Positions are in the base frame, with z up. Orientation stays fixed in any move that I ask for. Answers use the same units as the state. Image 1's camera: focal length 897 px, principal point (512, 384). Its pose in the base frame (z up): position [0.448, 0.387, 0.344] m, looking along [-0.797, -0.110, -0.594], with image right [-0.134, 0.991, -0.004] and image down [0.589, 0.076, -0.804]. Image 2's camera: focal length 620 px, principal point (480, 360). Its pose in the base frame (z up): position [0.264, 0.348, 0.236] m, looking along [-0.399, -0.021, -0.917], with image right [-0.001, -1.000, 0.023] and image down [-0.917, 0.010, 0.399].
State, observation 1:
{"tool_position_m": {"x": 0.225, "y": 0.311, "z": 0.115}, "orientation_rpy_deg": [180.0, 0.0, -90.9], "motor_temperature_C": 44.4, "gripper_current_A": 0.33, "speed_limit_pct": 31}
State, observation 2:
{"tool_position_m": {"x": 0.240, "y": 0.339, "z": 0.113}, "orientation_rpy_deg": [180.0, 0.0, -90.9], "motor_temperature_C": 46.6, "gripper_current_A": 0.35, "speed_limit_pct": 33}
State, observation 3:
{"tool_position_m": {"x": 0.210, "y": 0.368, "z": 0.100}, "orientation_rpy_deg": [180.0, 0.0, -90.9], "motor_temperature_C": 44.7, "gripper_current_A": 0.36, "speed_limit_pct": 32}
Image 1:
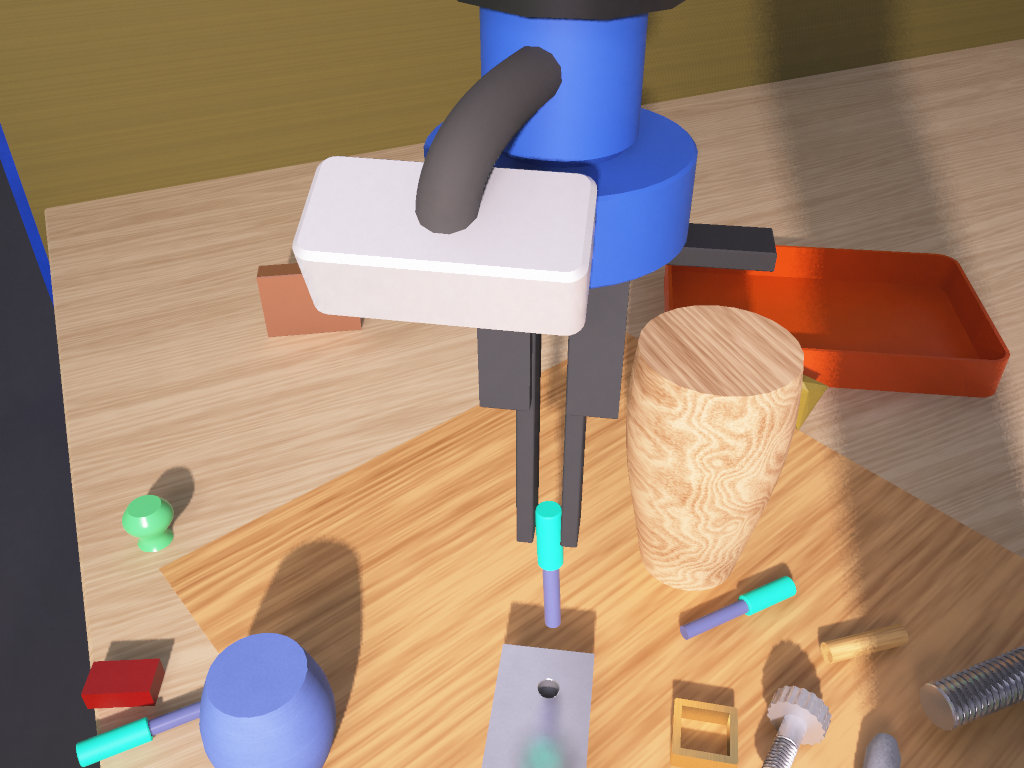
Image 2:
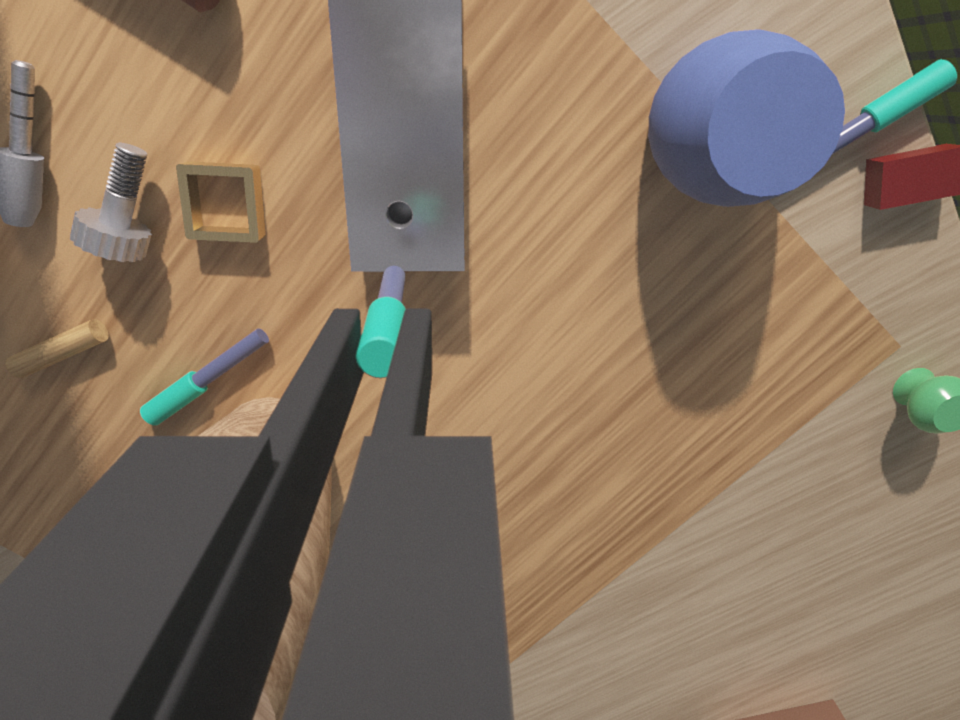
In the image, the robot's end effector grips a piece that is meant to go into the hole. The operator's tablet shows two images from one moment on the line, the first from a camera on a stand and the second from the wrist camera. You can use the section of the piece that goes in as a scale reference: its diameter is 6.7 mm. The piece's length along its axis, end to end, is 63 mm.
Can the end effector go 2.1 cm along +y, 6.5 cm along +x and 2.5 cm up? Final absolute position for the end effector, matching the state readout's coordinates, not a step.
{"x": 0.275, "y": 0.389, "z": 0.125}

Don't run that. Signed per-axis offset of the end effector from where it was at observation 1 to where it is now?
{"x": -0.015, "y": 0.057, "z": -0.015}

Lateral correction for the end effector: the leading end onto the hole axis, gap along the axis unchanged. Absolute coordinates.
{"x": 0.224, "y": 0.368, "z": 0.100}
